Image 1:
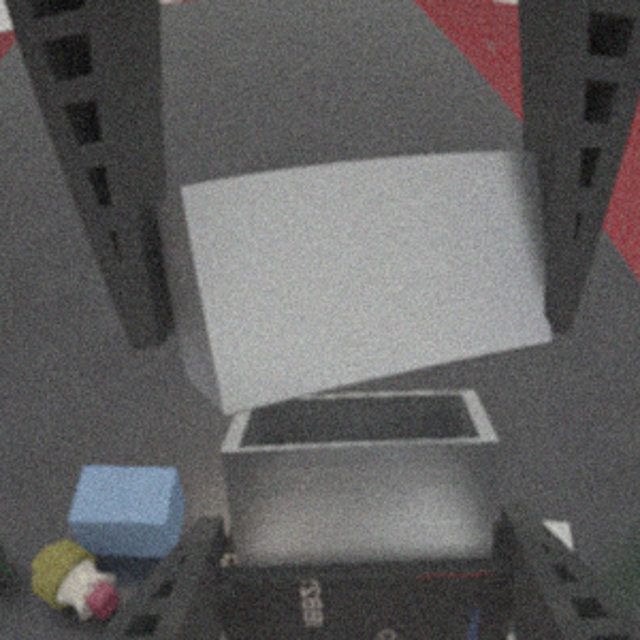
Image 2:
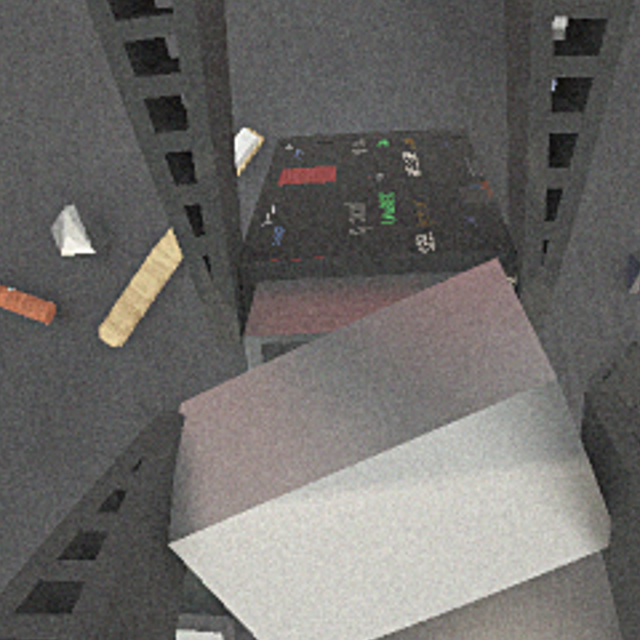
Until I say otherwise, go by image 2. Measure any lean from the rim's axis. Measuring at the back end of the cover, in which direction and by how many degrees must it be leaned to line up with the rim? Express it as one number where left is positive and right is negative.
+6°
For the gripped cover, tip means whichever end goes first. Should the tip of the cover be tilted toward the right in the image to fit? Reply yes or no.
yes
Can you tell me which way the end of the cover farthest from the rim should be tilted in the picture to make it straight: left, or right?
Left
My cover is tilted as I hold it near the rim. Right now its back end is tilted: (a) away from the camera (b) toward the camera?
a
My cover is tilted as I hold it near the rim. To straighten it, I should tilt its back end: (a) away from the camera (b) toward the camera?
b
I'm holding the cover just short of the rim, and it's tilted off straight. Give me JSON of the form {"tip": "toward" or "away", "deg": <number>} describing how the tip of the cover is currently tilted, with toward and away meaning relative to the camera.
{"tip": "toward", "deg": 5}
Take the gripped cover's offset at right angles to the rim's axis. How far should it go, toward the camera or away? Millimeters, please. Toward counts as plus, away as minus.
-4.8 mm
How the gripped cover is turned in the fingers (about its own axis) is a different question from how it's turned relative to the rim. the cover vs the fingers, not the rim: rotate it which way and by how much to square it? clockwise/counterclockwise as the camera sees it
clockwise, 22°
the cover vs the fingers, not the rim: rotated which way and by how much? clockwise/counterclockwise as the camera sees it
counterclockwise, 22°
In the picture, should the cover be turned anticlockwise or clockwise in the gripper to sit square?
clockwise
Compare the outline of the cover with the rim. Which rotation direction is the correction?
Clockwise
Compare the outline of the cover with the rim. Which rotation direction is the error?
Counterclockwise
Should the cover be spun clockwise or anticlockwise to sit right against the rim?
clockwise
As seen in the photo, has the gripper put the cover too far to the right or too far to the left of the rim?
It has put it too far to the left.
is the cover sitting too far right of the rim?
no
